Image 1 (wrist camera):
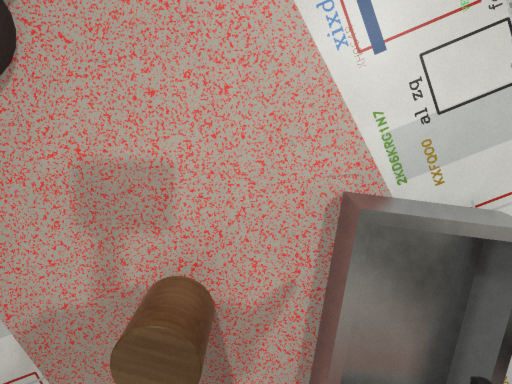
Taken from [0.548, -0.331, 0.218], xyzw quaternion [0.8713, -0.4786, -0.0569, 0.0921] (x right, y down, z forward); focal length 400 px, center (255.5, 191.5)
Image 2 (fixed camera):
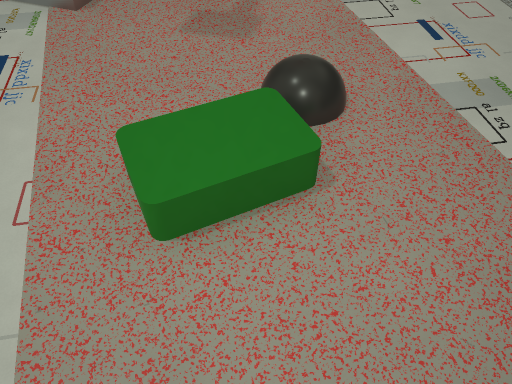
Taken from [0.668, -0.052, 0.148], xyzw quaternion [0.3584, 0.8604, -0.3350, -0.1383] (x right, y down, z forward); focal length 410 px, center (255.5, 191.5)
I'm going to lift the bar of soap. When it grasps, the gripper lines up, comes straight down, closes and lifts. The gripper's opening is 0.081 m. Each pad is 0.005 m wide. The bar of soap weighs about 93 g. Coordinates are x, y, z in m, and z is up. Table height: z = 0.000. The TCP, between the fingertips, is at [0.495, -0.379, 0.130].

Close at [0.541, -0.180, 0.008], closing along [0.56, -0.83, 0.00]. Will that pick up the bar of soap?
No.
